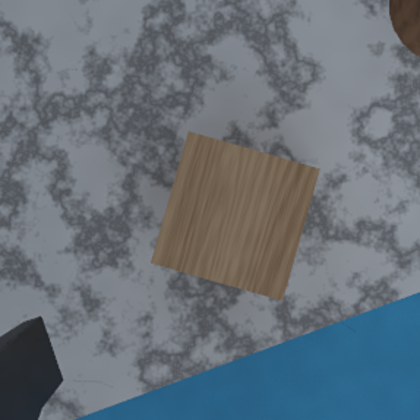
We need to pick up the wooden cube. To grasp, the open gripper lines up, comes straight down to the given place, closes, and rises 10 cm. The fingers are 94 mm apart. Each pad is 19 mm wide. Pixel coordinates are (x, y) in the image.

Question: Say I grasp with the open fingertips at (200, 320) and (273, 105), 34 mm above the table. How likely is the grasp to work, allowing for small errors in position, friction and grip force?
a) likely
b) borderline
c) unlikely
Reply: a
